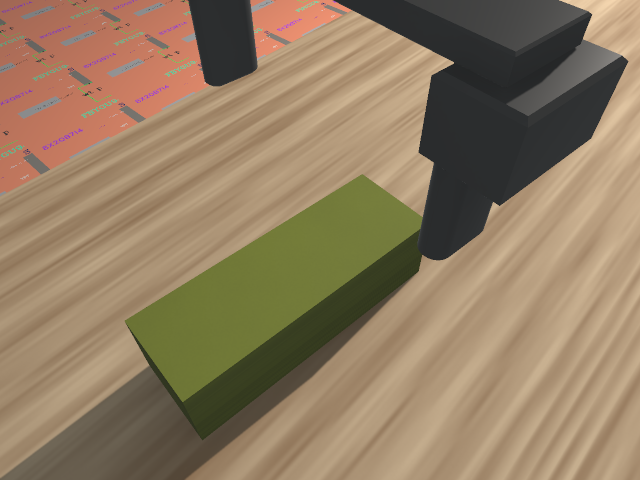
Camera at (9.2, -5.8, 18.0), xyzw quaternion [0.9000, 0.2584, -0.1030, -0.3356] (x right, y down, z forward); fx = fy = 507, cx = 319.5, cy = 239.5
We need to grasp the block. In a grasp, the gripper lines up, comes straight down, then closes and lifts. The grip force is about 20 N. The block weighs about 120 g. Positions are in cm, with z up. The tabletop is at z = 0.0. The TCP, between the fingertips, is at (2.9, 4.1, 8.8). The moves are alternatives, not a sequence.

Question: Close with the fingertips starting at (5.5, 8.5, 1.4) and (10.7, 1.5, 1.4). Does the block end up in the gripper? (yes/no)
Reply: no

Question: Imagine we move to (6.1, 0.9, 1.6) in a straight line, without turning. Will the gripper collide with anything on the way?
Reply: Yes

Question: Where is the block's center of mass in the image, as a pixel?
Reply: (290, 292)

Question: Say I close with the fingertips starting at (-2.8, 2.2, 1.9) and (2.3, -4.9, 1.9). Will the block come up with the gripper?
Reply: No.

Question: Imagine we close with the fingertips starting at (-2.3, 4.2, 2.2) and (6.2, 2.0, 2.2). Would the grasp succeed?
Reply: Yes

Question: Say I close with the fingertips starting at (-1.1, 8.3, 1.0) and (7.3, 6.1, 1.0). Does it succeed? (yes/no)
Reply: yes

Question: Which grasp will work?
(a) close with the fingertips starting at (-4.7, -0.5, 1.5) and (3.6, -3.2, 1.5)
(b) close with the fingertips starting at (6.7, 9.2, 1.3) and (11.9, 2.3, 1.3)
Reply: (a)

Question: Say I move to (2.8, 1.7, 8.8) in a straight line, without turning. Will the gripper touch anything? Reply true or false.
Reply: false

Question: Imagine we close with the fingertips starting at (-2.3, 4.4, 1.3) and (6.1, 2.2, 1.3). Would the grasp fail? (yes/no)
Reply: no

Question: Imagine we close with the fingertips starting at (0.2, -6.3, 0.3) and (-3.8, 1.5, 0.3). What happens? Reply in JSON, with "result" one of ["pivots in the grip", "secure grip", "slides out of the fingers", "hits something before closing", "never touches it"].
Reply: {"result": "slides out of the fingers"}
